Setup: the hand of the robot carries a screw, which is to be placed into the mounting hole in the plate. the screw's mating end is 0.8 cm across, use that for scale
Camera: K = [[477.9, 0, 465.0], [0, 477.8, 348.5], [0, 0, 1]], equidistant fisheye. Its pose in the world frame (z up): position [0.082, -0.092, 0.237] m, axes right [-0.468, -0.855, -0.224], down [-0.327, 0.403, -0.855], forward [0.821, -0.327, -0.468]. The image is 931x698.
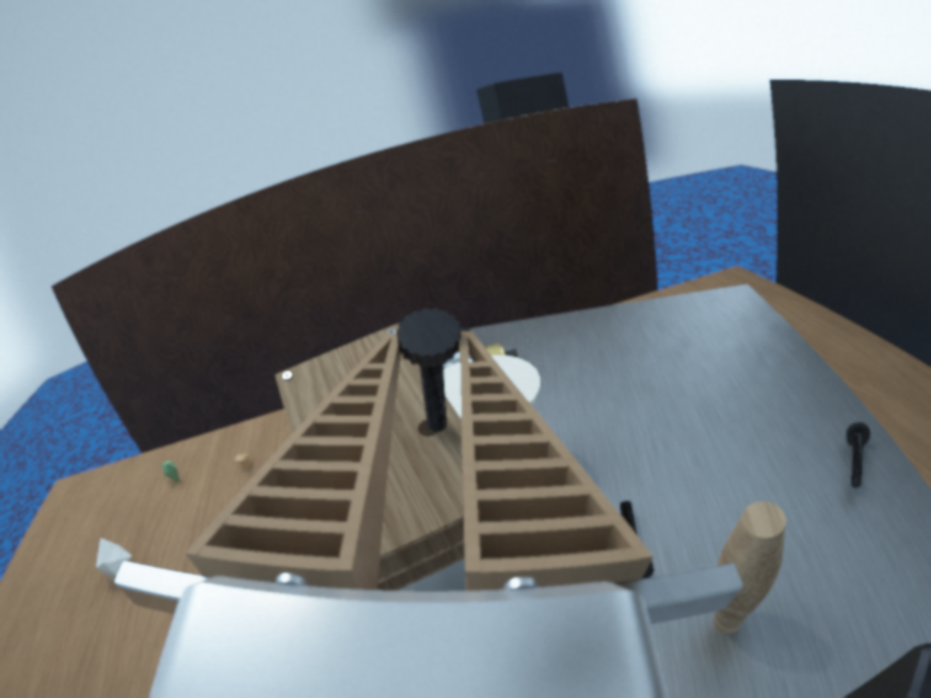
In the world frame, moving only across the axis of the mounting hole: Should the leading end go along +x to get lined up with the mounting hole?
yes
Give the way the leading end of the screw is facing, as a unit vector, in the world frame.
[0.41, 0.01, -0.91]
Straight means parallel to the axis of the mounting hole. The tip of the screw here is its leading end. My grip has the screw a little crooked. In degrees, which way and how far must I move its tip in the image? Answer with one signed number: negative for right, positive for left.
-4°
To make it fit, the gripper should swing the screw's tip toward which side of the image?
Right
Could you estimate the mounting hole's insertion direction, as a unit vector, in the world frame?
[0.29, -0.02, -0.96]
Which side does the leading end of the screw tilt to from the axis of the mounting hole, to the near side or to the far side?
far side
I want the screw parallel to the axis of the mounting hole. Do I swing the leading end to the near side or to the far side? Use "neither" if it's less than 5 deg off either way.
near side
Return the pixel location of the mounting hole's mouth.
(428,427)
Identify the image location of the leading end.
(437,424)
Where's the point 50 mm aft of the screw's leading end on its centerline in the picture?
(428,334)
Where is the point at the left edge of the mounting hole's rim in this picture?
(417,430)
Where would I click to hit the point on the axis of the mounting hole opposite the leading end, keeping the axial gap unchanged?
(428,424)
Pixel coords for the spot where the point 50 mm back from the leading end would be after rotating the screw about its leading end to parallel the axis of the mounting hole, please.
(414,324)
